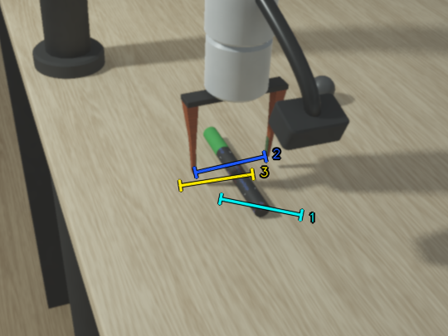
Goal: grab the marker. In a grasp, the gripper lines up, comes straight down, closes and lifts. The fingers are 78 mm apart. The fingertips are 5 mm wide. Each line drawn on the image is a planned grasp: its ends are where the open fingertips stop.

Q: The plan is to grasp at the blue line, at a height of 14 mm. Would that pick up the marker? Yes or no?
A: No
